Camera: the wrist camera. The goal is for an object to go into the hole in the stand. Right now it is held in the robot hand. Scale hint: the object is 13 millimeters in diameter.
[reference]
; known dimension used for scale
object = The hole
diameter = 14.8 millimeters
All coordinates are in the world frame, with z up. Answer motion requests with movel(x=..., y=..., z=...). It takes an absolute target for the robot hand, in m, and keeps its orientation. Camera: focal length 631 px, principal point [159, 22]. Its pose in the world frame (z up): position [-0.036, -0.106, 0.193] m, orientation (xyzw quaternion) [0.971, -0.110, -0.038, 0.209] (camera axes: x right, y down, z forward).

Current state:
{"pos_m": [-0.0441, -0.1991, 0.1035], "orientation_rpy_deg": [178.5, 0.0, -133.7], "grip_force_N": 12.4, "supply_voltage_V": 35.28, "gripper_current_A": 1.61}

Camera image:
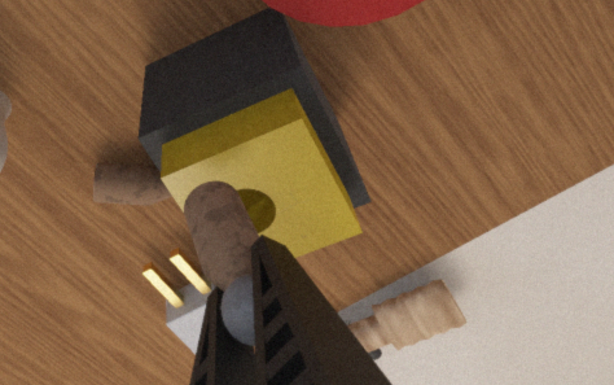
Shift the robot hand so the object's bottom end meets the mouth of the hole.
movel(x=-0.0377, y=-0.2124, z=0.0927)
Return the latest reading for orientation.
[178.5, 0.0, -133.7]
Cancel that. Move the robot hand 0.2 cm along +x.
movel(x=-0.0421, y=-0.1991, z=0.1035)
